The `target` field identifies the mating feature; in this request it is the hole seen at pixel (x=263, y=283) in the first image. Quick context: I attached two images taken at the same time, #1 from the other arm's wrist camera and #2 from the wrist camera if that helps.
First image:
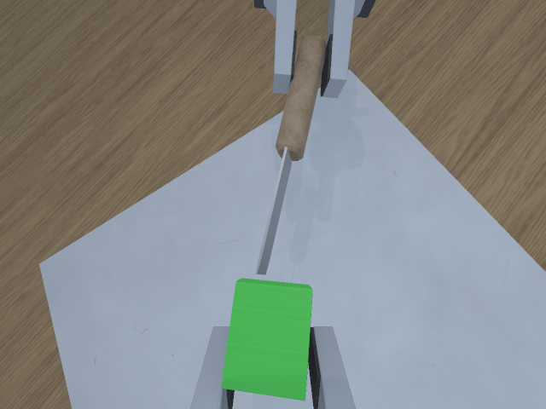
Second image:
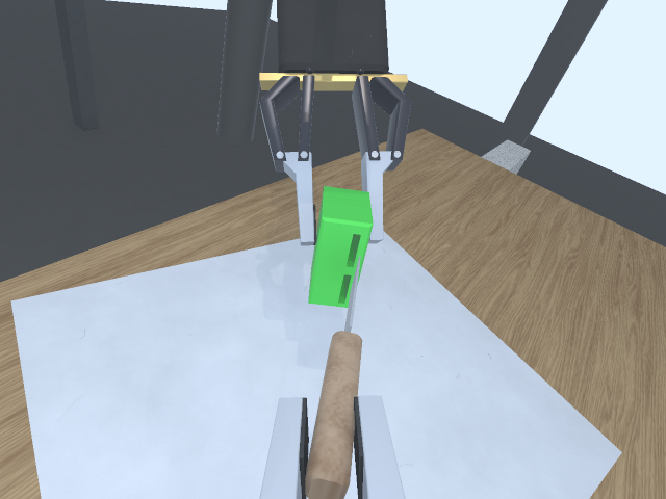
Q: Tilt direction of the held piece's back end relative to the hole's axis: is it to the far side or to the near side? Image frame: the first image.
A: near side
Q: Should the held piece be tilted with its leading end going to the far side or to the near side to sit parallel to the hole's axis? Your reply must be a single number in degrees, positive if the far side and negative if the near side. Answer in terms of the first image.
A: -7
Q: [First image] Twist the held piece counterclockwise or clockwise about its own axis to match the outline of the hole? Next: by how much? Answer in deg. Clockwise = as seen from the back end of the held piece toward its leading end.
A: counterclockwise, 2°
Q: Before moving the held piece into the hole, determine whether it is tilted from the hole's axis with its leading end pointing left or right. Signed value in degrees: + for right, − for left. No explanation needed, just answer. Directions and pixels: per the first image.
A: -7
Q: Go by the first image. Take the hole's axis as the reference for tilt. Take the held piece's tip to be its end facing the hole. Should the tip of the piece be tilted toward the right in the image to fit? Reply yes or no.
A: yes
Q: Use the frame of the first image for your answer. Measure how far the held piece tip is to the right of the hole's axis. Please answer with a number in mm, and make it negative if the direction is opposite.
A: -1.8
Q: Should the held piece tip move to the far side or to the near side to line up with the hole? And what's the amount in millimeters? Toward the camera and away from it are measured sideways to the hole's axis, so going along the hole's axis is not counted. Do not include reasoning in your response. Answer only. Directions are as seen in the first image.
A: near side, 11.0 mm
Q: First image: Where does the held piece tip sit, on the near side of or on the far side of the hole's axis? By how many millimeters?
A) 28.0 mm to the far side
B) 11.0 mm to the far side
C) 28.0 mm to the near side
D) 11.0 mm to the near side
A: B
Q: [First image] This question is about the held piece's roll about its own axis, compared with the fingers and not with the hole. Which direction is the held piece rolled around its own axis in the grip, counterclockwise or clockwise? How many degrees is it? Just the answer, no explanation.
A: clockwise, 11°
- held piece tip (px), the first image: (261, 274)
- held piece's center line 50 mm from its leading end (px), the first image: (283, 176)
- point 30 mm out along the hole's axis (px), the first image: (271, 218)
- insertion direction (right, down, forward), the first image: [-0.11, 0.94, -0.31]
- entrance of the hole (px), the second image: (353, 251)
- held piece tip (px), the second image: (356, 270)
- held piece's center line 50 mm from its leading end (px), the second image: (348, 326)
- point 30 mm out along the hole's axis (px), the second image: (354, 285)
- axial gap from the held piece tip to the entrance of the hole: 5.0 mm
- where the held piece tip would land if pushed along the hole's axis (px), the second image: (355, 265)
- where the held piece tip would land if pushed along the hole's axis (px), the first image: (259, 285)
